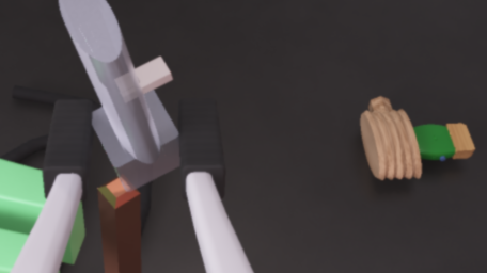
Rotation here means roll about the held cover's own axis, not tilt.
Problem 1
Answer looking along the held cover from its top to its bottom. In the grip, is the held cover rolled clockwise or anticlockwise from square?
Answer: anticlockwise
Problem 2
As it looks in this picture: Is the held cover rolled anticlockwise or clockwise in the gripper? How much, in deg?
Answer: 25.0° anticlockwise
